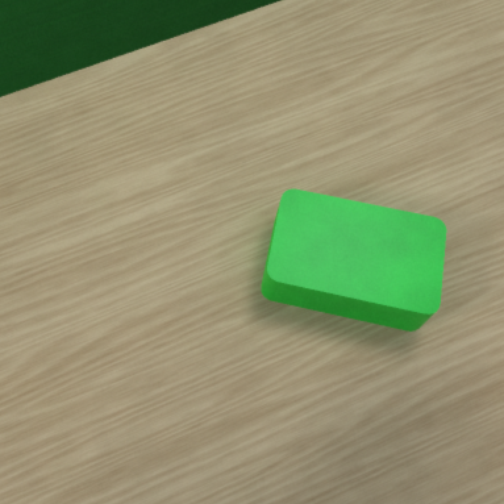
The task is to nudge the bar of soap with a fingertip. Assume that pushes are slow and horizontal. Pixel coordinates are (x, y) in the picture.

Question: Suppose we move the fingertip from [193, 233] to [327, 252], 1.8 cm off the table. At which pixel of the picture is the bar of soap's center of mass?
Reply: [351, 259]

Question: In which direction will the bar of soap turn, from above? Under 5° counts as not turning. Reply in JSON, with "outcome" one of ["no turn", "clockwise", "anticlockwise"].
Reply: {"outcome": "no turn"}
